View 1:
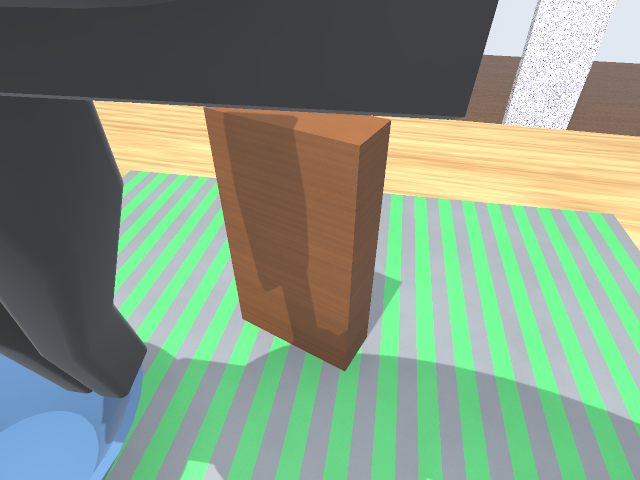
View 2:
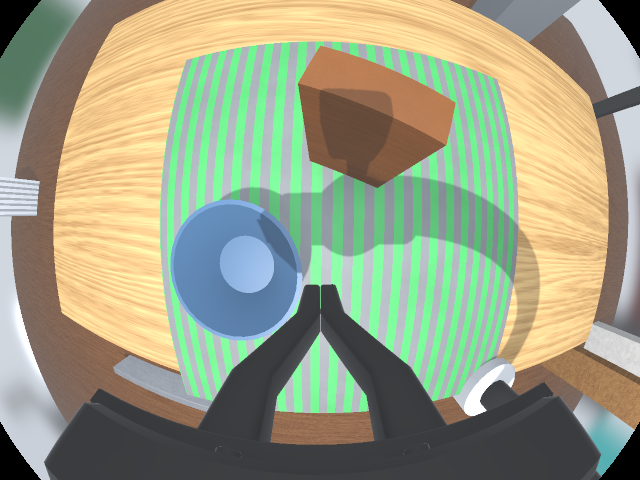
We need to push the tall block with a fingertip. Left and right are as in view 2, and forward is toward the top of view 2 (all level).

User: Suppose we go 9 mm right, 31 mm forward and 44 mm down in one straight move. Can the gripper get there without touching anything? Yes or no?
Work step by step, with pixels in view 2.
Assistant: Path of the gripper's tip: (320, 295) to (333, 231)
Height above the table: 91 mm to 47 mm
Nothing is in the way.
Answer: Yes
